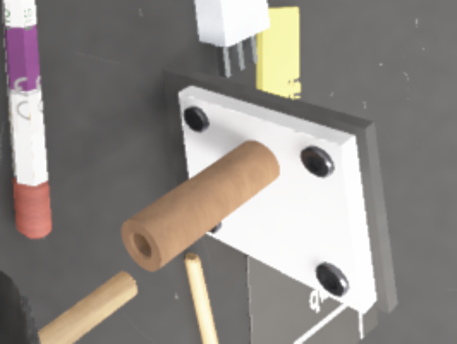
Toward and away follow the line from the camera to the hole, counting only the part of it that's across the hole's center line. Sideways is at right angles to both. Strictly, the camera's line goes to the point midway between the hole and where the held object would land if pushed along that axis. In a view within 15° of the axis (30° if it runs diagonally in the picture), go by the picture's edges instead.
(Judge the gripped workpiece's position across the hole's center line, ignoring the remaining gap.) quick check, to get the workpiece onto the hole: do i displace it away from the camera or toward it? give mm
away from the camera, 3 mm
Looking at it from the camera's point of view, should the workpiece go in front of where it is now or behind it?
behind
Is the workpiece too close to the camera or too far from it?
Too close
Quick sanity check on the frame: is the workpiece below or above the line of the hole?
Below
